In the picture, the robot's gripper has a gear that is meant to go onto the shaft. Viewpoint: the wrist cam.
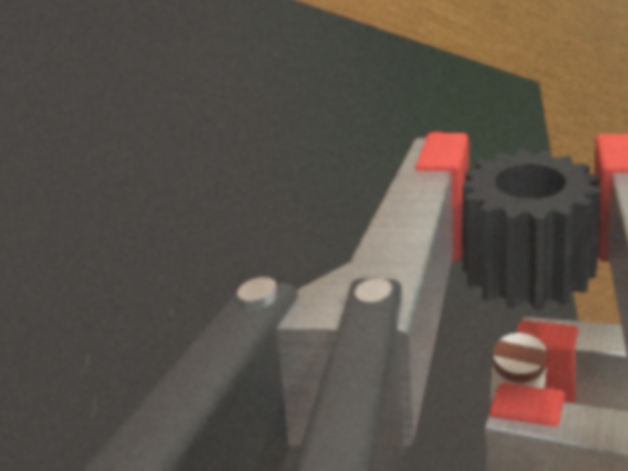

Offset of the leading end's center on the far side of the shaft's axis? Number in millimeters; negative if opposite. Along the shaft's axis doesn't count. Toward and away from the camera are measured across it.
-8.2
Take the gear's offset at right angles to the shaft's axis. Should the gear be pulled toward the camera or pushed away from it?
pushed
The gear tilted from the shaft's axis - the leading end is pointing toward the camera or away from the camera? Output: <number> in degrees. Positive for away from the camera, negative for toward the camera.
+1
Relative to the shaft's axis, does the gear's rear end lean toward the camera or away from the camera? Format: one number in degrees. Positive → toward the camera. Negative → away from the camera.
+1
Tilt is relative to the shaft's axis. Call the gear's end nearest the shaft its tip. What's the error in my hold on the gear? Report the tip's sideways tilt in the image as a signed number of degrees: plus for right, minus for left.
3°
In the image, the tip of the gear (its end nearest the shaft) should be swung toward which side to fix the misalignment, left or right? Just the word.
left
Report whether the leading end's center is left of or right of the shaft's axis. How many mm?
right, 0.7 mm
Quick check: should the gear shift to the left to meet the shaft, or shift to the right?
It should shift to the left.
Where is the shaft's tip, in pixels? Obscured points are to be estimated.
(520, 352)
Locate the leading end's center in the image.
(529, 264)
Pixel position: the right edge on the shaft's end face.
(546, 354)
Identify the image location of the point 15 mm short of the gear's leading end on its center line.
(530, 198)
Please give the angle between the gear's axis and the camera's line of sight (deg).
55 degrees
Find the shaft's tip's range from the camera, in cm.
16.2 cm
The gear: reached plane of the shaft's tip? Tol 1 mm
no
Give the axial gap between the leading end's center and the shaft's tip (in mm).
28.1 mm
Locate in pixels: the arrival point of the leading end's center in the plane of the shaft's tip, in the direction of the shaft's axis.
(521, 381)
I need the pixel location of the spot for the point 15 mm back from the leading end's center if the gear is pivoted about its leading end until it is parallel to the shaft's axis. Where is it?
(534, 197)
